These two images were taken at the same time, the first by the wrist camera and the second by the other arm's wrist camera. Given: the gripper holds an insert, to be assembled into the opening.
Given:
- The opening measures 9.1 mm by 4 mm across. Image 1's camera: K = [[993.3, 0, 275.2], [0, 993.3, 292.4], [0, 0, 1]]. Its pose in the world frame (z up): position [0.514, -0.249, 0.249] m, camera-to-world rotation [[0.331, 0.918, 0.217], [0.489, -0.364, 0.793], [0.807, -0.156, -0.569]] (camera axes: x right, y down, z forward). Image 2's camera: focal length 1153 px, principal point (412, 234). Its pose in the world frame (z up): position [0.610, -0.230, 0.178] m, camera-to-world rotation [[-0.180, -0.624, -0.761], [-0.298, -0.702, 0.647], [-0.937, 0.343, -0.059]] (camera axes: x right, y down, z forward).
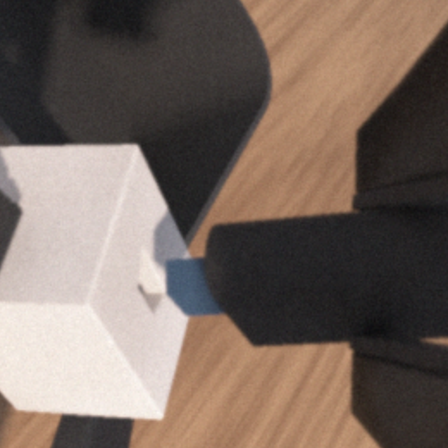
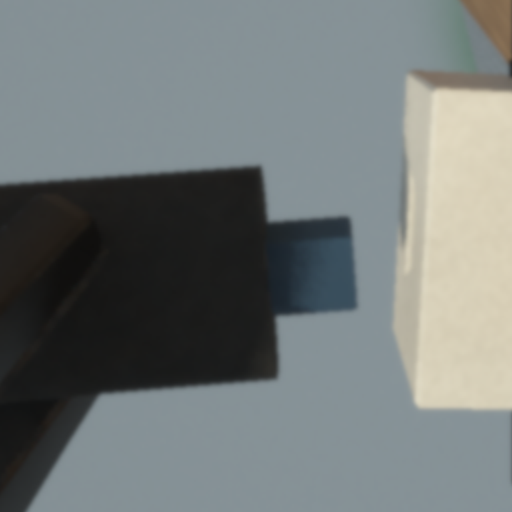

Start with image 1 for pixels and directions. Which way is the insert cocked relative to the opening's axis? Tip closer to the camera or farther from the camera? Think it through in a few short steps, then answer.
Tip at (178, 291)
20 mm back along its center line: (351, 280)
If it were straight, that would be at (355, 296)
The difference has a component of 3.1 px closer to the camera
At about 1.85 px/mm, that's 3.1 / 1.85 = 1.7 mm
Its tail end leans asin(1.7 / 20) = 5° that way, so its tip points farther from the camera
So: Farther
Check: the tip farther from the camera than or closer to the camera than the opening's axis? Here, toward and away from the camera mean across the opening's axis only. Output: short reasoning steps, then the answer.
Image 1: tip at (178, 291), opening at (151, 286)
Image 2: tip at (354, 265), opening at (410, 227)
Let g be the gap along the axis, d the offset away from image 1's camera, and s the offset downward in image 1
s ≈ 0.5 mm
In image 1 it looks 3.0 mm out along the axis: 0.92 g + 0.39 d = 3.0
In image 2 it looks 3.4 mm across the axis (down is positive): -0.93 d - 0.37 s = 3.4
Solving: g = 4.9 mm, d = -3.9 mm
So: Closer
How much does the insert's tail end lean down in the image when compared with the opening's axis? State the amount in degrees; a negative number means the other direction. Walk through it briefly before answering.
Tip at (178, 291)
20 mm back along its center line: (351, 280)
If it were straight, that would be at (355, 296)
The difference has a component of 16.3 px up in the image
At about 9.54 px/mm, that's 16.3 / 9.54 = 1.7 mm
Its tail end leans asin(1.7 / 20) = 5° that way, so its tip points down in the image
So: -5
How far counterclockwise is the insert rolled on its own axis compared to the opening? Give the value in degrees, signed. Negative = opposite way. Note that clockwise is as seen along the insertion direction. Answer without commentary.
5
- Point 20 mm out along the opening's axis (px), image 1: (319, 290)
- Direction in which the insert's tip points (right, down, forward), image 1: [-0.94, 0.06, 0.35]
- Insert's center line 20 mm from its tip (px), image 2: (115, 284)
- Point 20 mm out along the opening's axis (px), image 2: (176, 219)
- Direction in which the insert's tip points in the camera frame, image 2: [1.00, -0.08, 0.06]
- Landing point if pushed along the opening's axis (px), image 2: (411, 267)
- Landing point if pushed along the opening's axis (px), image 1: (137, 290)
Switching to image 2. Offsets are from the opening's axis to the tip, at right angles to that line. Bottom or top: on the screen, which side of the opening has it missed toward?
bottom
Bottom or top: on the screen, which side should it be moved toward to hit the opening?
top
